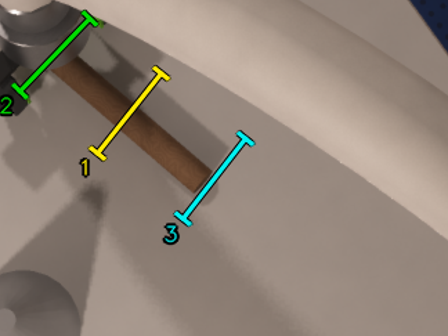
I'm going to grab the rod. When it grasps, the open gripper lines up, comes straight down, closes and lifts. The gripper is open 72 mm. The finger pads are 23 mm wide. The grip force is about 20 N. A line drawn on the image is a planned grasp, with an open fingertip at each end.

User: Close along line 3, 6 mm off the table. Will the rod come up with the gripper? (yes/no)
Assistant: yes
